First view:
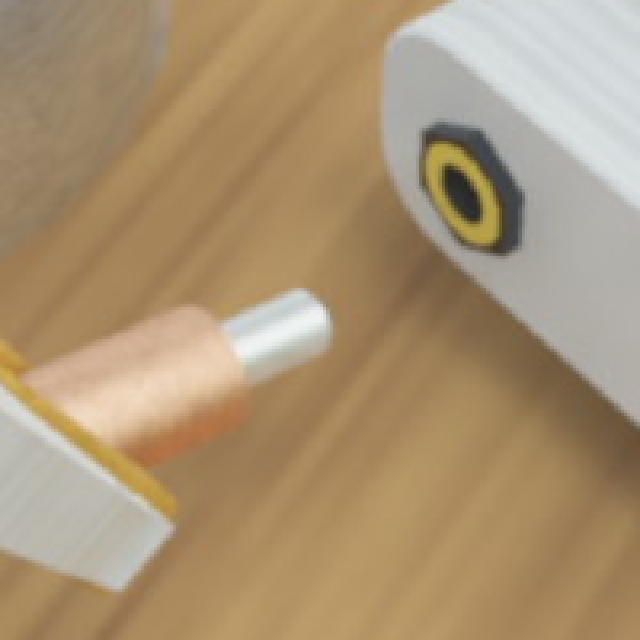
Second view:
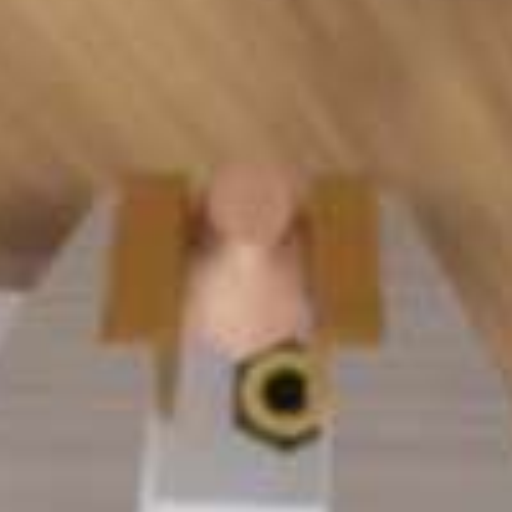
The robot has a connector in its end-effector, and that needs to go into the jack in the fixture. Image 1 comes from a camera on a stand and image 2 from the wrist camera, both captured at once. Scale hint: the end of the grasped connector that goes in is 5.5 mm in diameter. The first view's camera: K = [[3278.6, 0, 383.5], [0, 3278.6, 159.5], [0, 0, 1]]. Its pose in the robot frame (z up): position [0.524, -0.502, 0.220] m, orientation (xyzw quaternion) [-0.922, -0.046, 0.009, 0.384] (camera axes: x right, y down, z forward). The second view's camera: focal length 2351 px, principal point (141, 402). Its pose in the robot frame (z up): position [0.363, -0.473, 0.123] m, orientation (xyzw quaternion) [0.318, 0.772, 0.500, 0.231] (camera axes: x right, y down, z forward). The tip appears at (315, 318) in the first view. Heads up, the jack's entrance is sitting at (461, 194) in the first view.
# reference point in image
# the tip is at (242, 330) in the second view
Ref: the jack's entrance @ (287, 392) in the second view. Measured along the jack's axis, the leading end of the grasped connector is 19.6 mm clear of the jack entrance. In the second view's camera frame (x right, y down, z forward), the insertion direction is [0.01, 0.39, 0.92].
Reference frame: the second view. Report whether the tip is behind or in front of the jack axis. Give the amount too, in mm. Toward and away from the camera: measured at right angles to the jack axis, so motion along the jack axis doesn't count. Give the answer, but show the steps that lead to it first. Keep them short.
The second view: tip at (242, 330), jack at (287, 392)
The first view: tip at (315, 318), jack at (461, 194)
Let g be the gap along the axis, d the offset away from the second view's camera, and s the offset to the right in the second view
s ≈ -4.9 mm
In the second view it looks 5.5 mm out along the axis: 0.4 g + 0.92 d + 0.02 s = 5.5
In the first view it looks 15.0 mm out along the axis: 0.88 g + 0.4 d + 0.26 s = 15.0
Solving: g = 19.6 mm, d = -2.4 mm
Answer: 2.4 mm in front

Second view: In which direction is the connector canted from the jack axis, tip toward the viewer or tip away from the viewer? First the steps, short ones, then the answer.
Tip at (242, 330)
30 mm back along its center line: (249, 233)
If it were straight, that would be at (252, 180)
The difference has a component of 50.8 px toward the viewer
At about 10.55 px/mm, that's 50.8 / 10.55 = 4.8 mm
Its rear end leans asin(4.8 / 30) = 9° that way, so its tip points away from the viewer
Answer: away
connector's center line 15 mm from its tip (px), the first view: (165, 386)
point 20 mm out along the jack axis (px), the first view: (272, 303)
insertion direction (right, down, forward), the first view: [0.77, -0.44, 0.46]
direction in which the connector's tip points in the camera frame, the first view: [0.76, -0.32, 0.57]
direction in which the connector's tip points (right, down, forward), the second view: [0.02, 0.24, 0.97]
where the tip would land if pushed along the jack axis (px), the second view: (238, 410)
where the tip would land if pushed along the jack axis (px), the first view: (502, 209)

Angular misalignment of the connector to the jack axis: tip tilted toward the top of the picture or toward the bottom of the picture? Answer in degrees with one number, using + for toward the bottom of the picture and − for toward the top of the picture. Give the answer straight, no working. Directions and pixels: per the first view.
5

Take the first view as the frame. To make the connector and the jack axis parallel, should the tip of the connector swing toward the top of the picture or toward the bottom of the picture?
up
